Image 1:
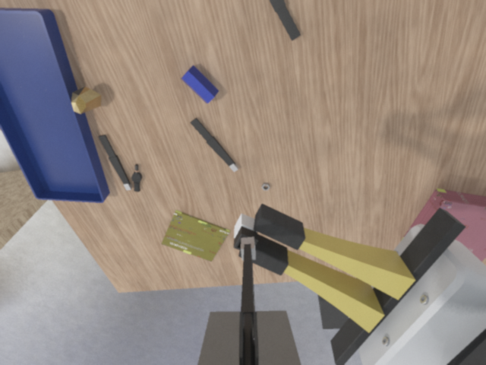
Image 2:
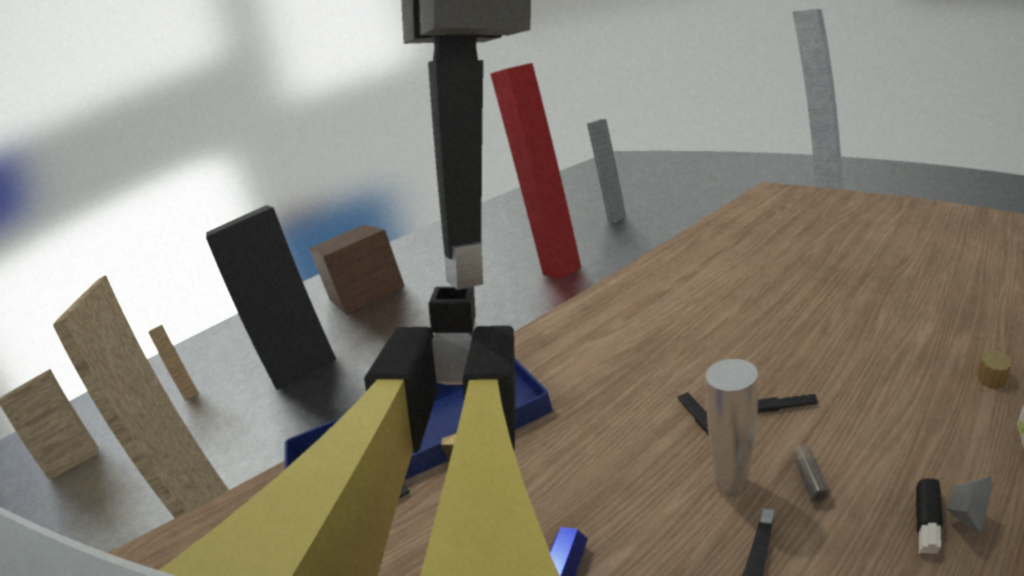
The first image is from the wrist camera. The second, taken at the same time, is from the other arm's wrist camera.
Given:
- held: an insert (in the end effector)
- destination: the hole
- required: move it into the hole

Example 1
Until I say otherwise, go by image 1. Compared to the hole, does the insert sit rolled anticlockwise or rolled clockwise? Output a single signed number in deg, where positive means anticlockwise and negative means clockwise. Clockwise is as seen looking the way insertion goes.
+31

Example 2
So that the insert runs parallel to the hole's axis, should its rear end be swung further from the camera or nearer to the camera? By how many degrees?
further, 1°

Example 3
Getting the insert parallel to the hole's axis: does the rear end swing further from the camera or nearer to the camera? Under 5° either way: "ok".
ok

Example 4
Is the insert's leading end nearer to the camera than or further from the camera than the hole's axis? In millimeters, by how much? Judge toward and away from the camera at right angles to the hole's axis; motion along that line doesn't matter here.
nearer, 3.0 mm

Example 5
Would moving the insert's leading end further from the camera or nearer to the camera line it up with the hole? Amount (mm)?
further, 3.0 mm

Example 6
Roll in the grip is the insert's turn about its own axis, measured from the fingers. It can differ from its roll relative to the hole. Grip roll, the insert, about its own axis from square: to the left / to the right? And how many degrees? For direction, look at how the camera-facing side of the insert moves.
left, 5°

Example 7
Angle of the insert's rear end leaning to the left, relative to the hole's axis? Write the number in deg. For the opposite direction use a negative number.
+1

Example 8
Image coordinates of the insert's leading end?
(248, 242)

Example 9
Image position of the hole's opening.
(245, 244)

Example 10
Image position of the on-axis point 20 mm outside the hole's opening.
(246, 269)

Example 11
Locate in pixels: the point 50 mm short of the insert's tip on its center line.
(248, 319)

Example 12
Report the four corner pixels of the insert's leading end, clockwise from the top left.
(241, 237), (254, 236), (255, 247), (242, 248)

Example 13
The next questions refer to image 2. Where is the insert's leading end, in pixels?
(464, 283)

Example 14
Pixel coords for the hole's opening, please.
(451, 293)

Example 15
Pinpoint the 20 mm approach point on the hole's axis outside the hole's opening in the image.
(446, 212)

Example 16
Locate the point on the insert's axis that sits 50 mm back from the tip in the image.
(455, 68)

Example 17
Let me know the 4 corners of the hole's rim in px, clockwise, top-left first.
(439, 288), (467, 287), (464, 299), (435, 299)

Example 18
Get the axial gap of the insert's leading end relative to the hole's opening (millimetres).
2.5 mm

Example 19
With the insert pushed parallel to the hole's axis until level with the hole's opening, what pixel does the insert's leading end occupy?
(465, 292)

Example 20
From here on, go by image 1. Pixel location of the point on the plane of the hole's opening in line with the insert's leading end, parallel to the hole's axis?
(248, 239)
